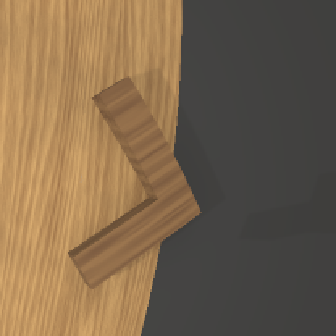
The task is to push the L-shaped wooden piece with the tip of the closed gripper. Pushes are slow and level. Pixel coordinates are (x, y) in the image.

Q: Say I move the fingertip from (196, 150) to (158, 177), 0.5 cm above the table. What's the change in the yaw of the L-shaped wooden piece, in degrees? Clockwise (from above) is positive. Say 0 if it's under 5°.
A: 0
